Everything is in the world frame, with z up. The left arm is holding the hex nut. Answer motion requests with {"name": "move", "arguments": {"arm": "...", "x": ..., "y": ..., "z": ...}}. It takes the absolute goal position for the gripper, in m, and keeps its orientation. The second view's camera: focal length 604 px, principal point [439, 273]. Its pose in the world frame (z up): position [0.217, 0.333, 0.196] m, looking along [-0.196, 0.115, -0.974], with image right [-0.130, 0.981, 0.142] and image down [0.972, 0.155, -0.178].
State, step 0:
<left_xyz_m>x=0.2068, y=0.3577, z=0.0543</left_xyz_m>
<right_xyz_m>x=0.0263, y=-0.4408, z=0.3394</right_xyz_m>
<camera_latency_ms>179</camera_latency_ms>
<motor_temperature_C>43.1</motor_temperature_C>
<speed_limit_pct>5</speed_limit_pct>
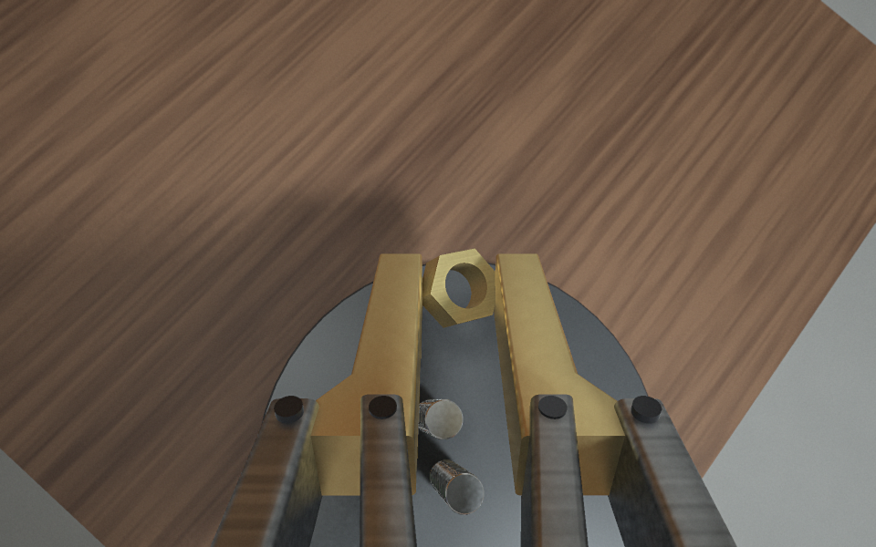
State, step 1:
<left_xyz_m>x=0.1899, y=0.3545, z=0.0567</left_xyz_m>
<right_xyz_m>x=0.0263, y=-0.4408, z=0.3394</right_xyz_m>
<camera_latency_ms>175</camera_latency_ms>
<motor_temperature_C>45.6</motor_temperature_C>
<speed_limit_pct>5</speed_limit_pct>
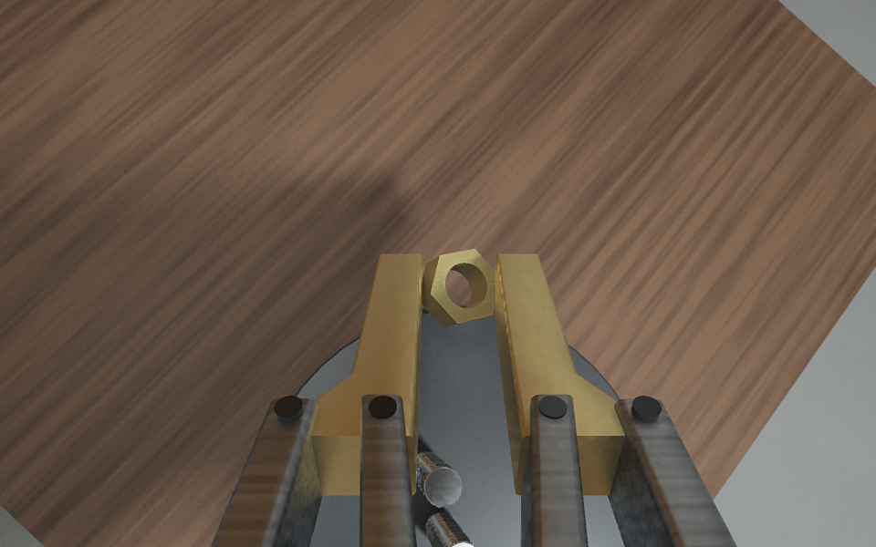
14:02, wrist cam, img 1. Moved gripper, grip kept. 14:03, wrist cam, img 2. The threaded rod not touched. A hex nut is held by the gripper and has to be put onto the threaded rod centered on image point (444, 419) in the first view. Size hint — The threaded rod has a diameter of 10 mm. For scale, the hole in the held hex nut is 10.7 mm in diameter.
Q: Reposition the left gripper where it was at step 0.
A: {"name": "move", "arguments": {"arm": "left", "x": 0.2068, "y": 0.3577, "z": 0.0543}}
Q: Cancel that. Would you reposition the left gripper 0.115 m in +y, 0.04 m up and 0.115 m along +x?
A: {"name": "move", "arguments": {"arm": "left", "x": 0.3049, "y": 0.4695, "z": 0.0967}}
